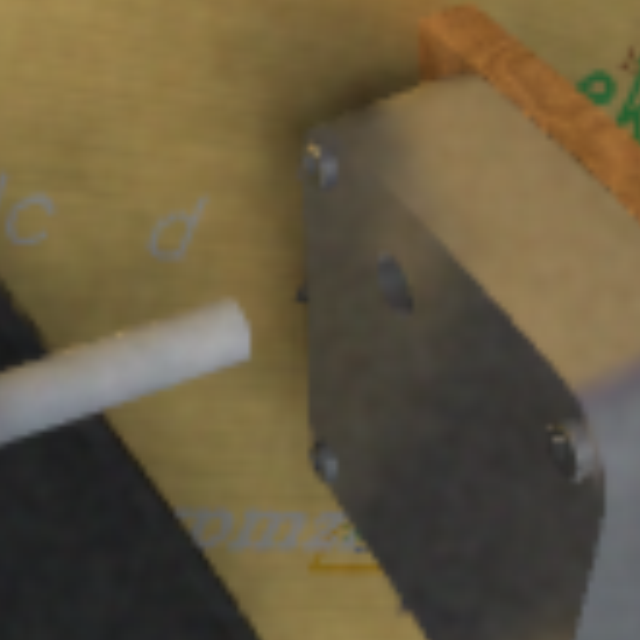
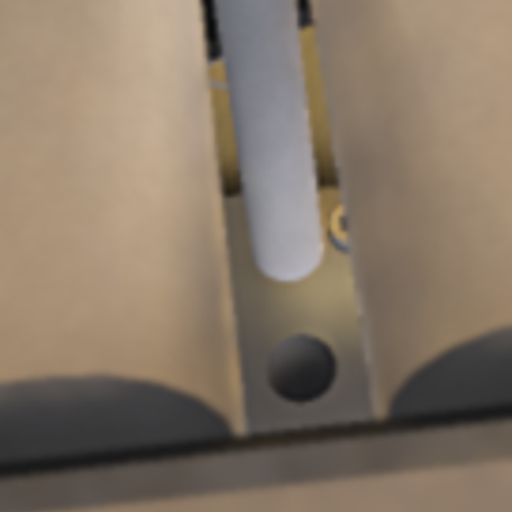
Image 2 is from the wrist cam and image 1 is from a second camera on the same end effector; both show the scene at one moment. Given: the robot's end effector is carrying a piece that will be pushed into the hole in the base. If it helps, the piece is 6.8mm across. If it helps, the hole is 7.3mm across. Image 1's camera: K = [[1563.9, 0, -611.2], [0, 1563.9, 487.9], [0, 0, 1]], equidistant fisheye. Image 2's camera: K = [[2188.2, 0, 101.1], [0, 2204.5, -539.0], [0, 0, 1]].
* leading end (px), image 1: (236, 327)
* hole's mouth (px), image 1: (394, 286)
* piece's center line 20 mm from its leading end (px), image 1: (64, 386)
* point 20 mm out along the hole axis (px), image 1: (236, 350)
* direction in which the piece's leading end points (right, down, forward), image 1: [0.93, -0.31, -0.18]
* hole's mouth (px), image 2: (301, 368)
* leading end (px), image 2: (287, 247)
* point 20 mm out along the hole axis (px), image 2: (274, 260)
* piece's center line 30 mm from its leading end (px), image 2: (262, 58)
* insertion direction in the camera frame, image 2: [0.18, 0.77, 0.62]
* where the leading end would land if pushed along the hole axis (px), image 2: (311, 350)
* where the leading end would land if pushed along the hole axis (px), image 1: (386, 267)
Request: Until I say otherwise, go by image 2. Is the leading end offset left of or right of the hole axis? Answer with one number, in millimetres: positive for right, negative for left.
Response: +1.5
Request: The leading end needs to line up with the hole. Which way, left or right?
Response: left
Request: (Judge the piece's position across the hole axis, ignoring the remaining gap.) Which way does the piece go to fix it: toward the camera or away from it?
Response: Toward the camera, 1.6 mm.
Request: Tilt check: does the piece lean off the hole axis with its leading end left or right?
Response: left
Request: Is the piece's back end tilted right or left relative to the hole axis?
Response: right
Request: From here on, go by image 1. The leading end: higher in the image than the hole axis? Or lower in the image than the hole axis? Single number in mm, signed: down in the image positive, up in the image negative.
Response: -2.2
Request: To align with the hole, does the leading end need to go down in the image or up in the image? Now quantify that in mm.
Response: down, 2.2 mm
